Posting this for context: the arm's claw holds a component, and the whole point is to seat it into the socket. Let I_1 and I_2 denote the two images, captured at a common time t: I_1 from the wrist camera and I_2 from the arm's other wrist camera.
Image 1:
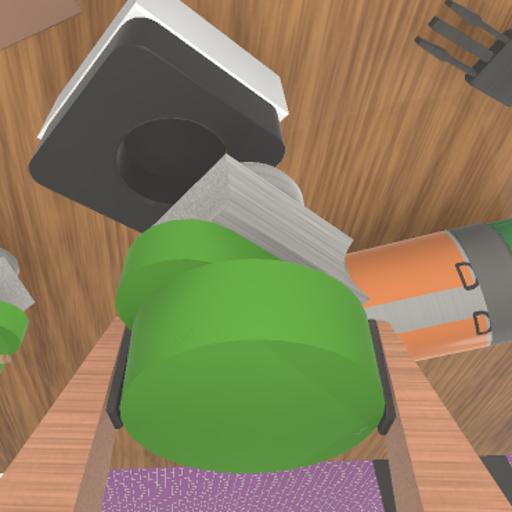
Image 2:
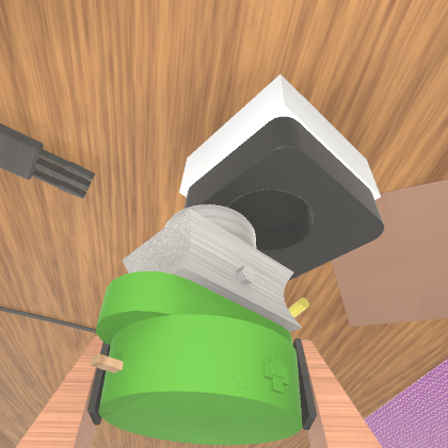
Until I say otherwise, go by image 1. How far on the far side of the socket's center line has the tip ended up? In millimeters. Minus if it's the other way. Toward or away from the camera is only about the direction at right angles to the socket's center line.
4
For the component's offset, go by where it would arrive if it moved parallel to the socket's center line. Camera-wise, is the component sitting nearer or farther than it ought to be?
farther
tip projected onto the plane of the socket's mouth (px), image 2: (212, 210)
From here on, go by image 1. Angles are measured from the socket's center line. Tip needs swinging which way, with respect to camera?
Toward the camera.
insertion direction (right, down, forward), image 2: [0.11, -0.67, 0.74]
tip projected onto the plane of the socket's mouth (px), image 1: (245, 176)
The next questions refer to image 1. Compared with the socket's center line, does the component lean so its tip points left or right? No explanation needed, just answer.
right
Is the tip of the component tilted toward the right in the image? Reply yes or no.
yes
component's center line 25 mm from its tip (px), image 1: (249, 278)
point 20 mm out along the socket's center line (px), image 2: (270, 270)
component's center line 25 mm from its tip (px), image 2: (205, 303)
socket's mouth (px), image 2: (268, 224)
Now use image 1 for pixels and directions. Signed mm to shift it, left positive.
21 mm
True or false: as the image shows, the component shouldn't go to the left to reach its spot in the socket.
False
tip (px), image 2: (209, 234)
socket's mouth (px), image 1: (173, 166)
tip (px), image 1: (247, 204)
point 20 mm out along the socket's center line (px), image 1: (168, 218)
